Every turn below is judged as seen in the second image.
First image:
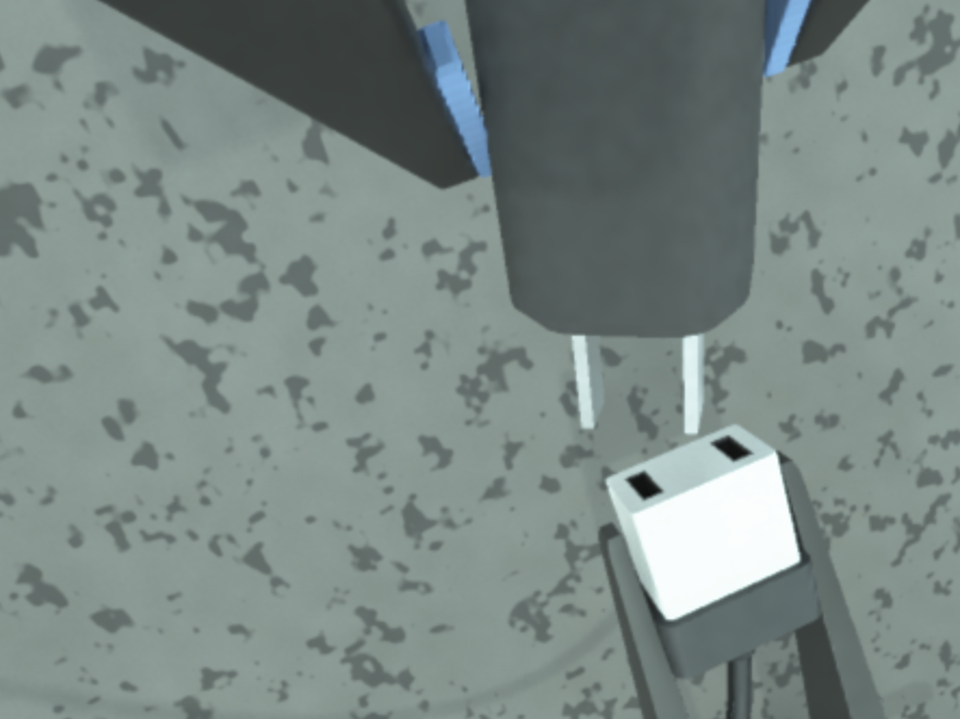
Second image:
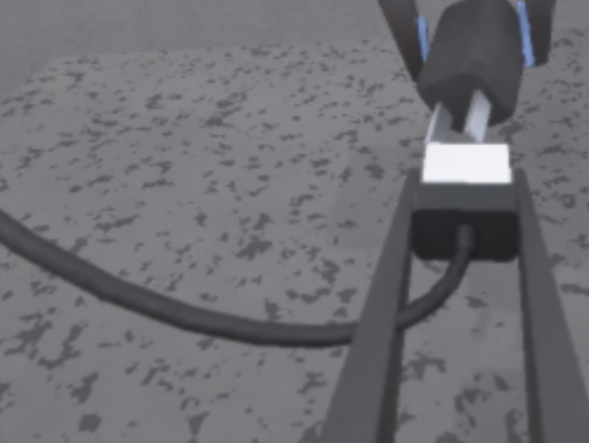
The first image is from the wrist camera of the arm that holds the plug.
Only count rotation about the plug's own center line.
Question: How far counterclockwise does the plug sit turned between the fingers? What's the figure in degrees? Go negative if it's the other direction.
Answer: 22

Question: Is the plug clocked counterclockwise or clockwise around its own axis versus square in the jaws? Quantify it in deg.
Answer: 22° counterclockwise

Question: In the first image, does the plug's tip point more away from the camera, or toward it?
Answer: Away
